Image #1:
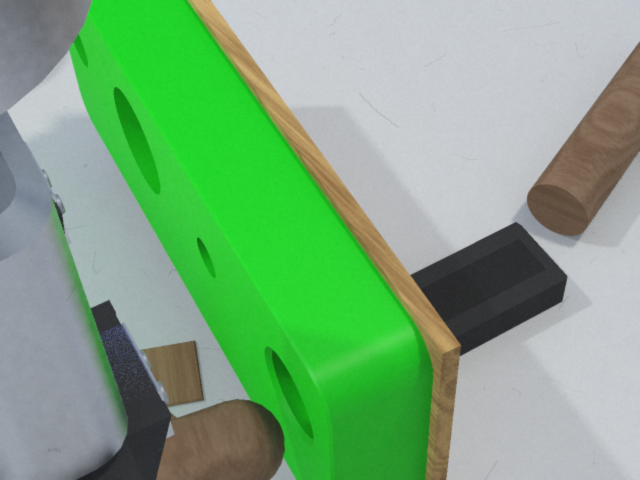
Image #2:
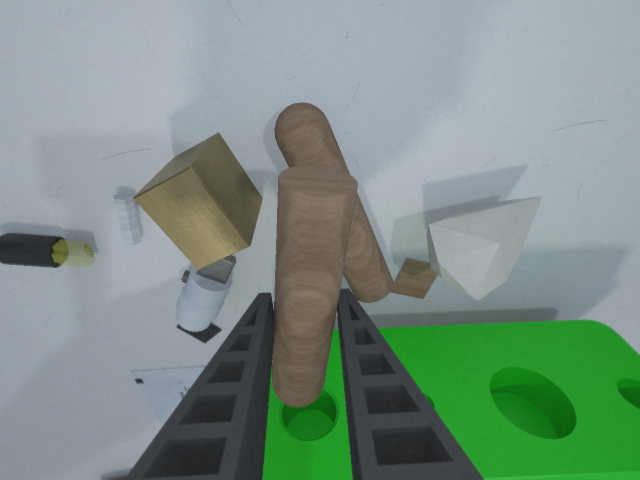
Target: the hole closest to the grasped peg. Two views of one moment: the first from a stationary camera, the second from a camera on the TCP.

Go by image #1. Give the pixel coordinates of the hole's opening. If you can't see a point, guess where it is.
x=288, y=396
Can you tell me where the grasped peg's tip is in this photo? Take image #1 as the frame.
x=281, y=430
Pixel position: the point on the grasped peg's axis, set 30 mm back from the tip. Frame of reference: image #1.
x=168, y=470
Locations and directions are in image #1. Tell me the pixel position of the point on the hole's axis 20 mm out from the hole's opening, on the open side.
x=217, y=429
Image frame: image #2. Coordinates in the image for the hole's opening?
x=309, y=409
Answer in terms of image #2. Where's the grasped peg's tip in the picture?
x=296, y=393
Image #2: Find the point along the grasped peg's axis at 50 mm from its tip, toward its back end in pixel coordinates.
x=304, y=314
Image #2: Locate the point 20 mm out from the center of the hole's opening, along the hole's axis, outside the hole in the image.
x=307, y=382
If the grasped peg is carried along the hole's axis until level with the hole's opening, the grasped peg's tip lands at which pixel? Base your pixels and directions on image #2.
x=297, y=399
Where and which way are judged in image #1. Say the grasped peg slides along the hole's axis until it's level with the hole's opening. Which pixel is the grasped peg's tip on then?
x=299, y=422
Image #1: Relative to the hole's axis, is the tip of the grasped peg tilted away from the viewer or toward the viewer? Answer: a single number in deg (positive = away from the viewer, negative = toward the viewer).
-4
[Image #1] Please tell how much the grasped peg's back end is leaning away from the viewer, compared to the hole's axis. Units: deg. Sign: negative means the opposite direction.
4
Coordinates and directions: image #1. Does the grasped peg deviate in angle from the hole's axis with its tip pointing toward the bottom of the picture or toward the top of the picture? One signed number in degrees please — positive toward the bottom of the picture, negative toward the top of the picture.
6
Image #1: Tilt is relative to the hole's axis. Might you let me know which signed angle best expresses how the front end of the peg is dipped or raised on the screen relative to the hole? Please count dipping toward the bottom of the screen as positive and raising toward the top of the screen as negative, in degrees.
+6°
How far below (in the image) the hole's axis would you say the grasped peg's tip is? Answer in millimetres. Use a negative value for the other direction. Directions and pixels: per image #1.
7.1
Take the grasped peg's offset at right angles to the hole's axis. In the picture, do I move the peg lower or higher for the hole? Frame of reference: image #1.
Move it higher in the picture.
